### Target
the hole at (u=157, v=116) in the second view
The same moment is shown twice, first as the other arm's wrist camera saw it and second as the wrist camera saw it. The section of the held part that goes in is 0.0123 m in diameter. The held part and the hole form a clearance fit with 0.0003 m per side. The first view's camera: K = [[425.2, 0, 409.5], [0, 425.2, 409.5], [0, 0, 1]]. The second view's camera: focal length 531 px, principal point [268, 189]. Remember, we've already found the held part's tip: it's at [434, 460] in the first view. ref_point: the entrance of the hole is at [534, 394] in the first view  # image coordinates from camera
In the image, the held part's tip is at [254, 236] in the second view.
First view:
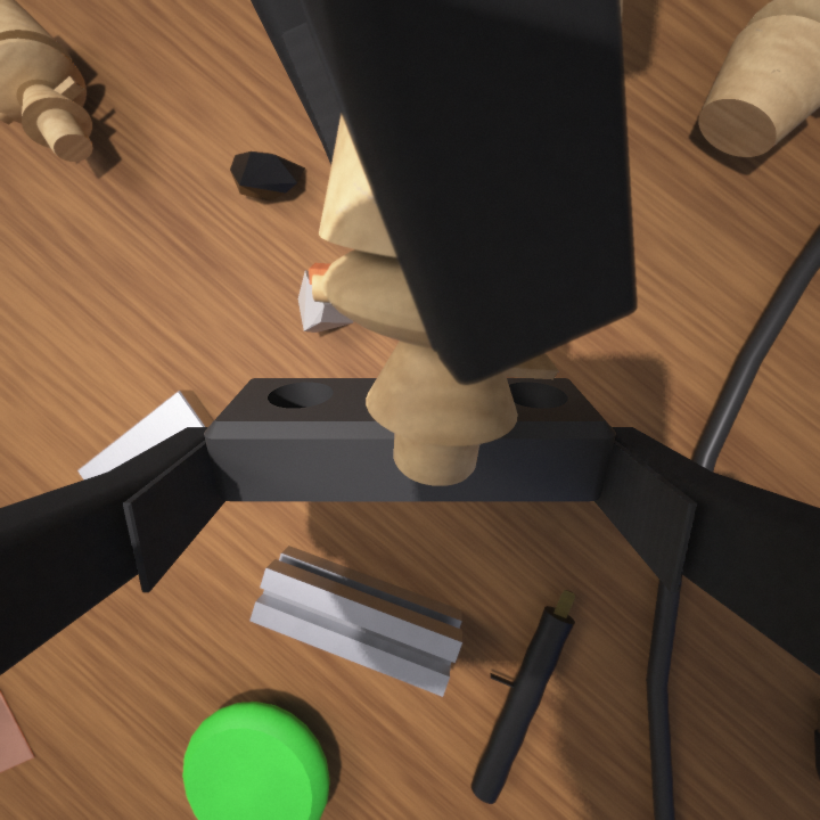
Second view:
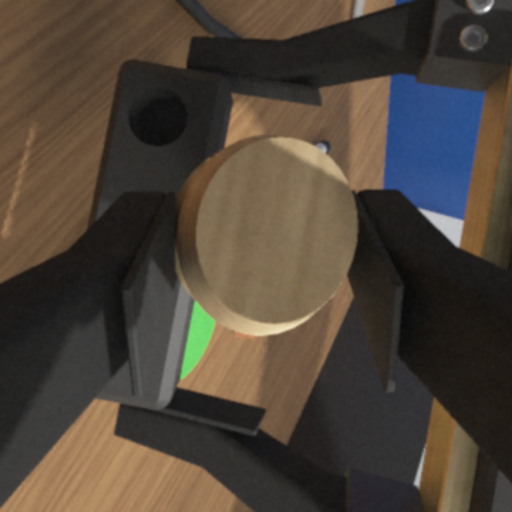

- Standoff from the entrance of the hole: 1 mm
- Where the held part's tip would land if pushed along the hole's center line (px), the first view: [434, 464]
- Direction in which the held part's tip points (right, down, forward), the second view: [-0.08, 0.11, 0.99]
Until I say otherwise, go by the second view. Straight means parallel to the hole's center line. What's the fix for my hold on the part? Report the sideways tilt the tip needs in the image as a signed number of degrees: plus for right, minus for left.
4°
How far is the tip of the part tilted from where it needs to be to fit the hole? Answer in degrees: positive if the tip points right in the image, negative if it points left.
-4°
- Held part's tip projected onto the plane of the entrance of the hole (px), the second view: [254, 236]
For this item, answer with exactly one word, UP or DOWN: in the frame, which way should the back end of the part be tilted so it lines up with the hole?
DOWN
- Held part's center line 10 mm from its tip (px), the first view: [441, 401]
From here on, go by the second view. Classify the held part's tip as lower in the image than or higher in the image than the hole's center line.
Lower
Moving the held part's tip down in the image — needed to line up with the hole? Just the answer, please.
No
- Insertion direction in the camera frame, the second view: [-0.01, 0.04, 1.00]
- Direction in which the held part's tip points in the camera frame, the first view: [-0.07, 0.87, 0.49]
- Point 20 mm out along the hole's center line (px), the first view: [548, 294]
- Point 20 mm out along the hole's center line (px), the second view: [136, 96]
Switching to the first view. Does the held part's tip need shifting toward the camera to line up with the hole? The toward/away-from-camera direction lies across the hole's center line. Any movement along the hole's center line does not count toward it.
No
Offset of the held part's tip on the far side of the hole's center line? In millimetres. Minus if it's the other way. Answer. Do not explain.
-30
